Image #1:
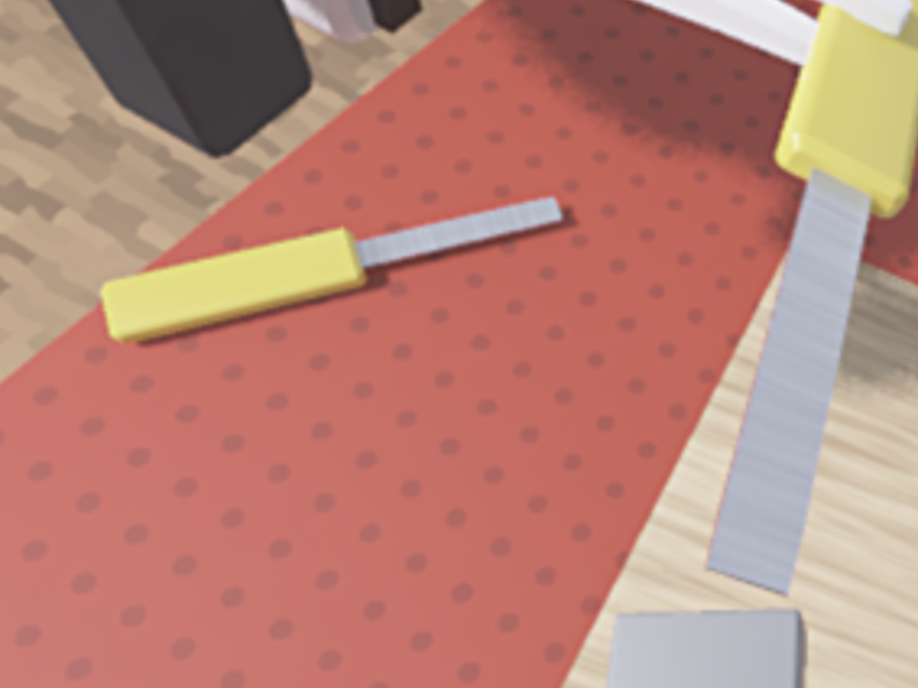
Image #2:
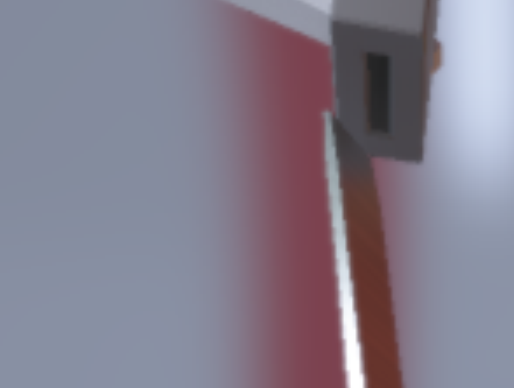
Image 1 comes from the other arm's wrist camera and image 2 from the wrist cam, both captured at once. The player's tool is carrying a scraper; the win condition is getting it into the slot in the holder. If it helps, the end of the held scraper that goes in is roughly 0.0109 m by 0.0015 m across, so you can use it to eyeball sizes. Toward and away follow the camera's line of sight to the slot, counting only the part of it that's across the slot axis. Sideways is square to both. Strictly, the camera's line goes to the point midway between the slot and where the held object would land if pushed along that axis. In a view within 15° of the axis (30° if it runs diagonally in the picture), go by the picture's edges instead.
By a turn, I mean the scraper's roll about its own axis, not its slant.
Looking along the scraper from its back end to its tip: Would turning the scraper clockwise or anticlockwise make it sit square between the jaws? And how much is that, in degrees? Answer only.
15° clockwise
